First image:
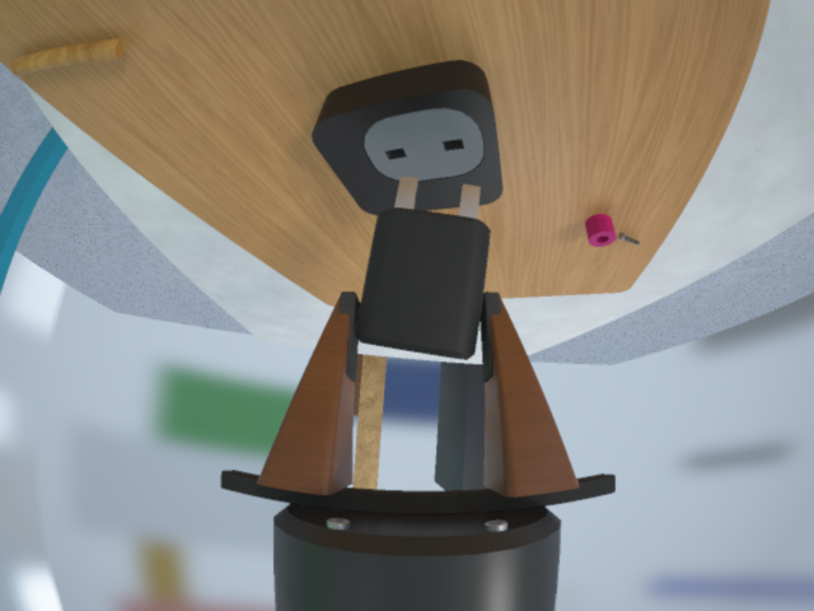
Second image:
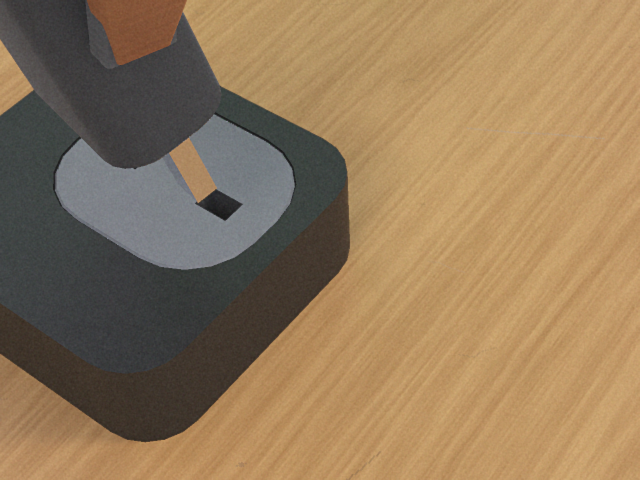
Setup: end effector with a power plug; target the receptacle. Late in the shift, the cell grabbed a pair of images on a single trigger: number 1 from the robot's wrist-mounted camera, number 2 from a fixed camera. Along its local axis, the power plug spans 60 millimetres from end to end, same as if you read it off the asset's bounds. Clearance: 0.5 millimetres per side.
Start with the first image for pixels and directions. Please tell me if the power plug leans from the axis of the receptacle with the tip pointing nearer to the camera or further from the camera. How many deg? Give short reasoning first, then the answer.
If it were straight, the power plug would be seen about 49° from end-on
It's seen about 61° from end-on
Its tail end leans 61 - 49 = 12° further from the camera, so its tip points nearer to the camera
Answer: 12° nearer
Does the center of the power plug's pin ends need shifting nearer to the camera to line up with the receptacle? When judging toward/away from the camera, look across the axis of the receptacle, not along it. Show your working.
The first image: tip at x=440, y=182, receptacle at x=424, y=149
The second image: tip at x=164, y=156, receptacle at x=173, y=178
Let g be the gap along the axis, d the offset away from the first image's camera, and s the offset to the right in the first image
s ≈ 6.3 mm
In the first image it looks 11.6 mm out along the axis: 0.68 g + 0.73 d - 0.03 s = 11.6
In the second image it looks 3.9 mm out along the axis: 0.7 g - 0.3 d - 0.65 s = 3.9
Solving: g = 13.1 mm, d = 3.9 mm
Answer: Yes
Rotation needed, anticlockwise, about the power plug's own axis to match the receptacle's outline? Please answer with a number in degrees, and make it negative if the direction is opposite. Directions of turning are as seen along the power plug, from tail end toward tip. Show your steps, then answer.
Across its tip, its midline runs from x=401, y=177 to x=479, y=188
Matched to the receptacle, that would run from x=403, y=182 to x=480, y=183
So it's rolled about 15° clockwise
Answer: +15
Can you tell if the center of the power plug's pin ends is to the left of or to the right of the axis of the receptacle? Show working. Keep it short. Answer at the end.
Tip at x=440, y=182, receptacle at x=424, y=149
Gap along the axis ≈ 13.1 mm
Pushed straight in, it lands at x=440, y=157
Its miss has a component of 16.9 px to the right
Scale that way ≈ 2.68 px/mm
Offset = 16.9 / 2.68 = 6.3 mm
Answer: Right
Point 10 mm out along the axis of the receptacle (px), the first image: x=423, y=168
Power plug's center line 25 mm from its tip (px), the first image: x=430, y=247
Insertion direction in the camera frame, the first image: [0.06, -0.94, 0.33]
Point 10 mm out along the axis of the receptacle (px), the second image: x=166, y=139
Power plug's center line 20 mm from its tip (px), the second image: x=117, y=75
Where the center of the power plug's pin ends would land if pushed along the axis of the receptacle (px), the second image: x=174, y=207
